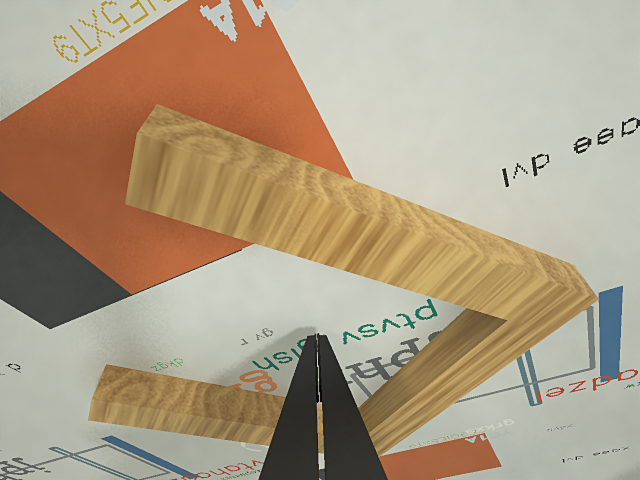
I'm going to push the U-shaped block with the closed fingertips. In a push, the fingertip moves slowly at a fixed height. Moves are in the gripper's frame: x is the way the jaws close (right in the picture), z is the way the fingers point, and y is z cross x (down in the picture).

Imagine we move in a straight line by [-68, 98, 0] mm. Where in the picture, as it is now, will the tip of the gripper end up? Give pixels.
[188, 456]

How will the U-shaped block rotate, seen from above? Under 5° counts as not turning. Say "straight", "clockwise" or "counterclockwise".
counterclockwise

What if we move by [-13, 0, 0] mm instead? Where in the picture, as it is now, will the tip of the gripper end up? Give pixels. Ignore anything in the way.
[281, 343]

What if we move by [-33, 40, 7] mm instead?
[242, 384]
